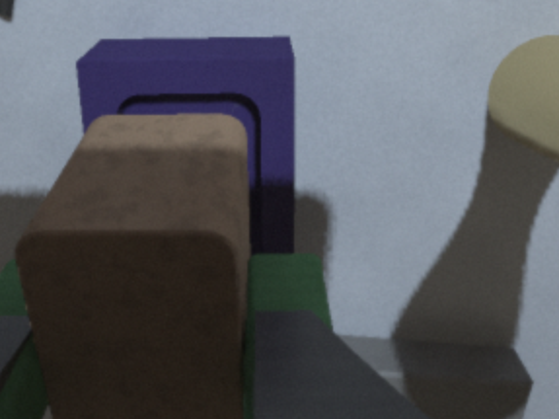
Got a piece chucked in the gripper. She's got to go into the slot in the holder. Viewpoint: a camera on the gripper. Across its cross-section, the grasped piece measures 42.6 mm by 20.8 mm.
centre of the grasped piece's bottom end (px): [177, 244]
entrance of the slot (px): [193, 220]
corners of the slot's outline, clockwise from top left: [114, 94], [260, 92], [263, 330], [135, 332]
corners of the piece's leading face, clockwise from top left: [85, 113], [246, 112], [252, 351], [121, 351]
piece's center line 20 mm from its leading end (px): [146, 384]
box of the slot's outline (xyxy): [114, 92, 263, 332]
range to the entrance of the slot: 9.0 cm
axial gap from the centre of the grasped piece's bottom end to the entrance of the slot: 10 mm
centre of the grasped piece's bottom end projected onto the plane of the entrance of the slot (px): [186, 203]
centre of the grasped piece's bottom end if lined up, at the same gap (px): [185, 263]

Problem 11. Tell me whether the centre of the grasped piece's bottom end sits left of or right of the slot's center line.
left

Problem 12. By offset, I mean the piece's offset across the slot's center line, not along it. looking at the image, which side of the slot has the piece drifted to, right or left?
left

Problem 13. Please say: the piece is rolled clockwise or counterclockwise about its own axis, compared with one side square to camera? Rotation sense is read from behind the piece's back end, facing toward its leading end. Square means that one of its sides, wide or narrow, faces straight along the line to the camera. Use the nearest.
counterclockwise

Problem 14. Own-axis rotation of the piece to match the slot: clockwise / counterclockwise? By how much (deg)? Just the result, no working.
0.0 degrees

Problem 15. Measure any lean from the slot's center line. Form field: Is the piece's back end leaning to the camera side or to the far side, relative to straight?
The back end leans 6.4° to the far side.

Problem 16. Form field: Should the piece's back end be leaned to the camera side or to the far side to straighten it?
The back end should be leaned 6.4° to the camera side.

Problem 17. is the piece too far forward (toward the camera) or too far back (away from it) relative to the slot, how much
too far forward, 3 mm

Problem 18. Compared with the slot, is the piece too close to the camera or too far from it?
Too close
